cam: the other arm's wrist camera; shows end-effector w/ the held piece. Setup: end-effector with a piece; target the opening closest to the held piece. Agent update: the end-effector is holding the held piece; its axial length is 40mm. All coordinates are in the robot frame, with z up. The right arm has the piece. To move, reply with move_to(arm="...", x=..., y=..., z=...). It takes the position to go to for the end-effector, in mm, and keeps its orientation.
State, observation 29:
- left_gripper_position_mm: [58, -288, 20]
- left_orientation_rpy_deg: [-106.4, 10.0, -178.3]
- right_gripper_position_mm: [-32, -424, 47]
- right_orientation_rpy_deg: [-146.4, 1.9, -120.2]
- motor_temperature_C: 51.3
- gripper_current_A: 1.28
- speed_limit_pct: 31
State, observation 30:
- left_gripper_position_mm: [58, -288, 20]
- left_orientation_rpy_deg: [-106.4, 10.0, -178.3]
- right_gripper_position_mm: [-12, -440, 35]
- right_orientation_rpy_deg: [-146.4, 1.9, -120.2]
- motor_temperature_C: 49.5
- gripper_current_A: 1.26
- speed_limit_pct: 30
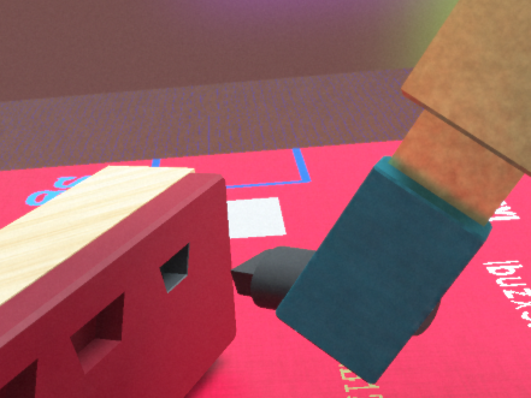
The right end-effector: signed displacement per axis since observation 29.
[20, -16, -12]
